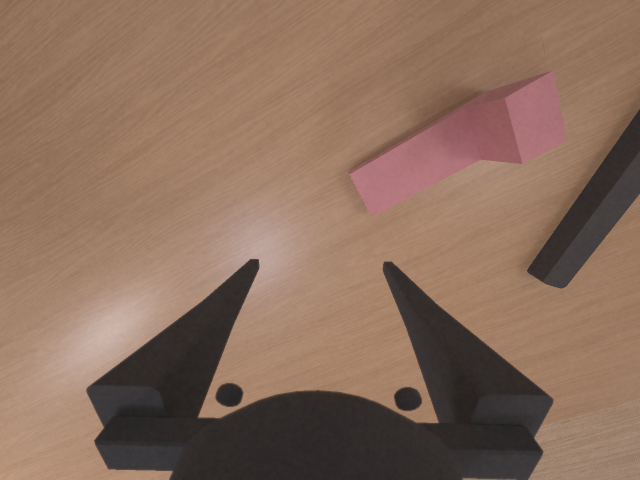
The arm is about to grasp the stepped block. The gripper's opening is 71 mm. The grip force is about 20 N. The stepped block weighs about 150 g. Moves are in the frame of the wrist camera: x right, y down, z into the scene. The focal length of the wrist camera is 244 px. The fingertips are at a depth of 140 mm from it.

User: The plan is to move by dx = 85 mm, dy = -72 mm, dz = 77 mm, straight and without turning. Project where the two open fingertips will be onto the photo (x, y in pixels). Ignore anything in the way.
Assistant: (376, 174) and (455, 175)

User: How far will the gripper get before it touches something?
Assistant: About 128 mm

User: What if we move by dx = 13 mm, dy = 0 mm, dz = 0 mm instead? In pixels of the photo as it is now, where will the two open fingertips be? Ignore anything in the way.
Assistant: (282, 263) and (405, 265)

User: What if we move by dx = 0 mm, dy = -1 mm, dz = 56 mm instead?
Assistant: (276, 255) and (364, 257)

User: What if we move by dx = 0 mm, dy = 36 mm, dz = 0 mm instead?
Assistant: (259, 325) and (382, 328)

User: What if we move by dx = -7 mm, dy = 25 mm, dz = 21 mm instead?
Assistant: (256, 298) and (364, 300)

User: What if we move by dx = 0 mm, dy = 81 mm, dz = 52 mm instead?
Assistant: (275, 360) and (366, 362)

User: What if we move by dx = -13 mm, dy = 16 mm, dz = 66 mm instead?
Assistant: (263, 274) and (347, 276)

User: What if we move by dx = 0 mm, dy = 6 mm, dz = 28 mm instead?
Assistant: (269, 268) and (372, 270)
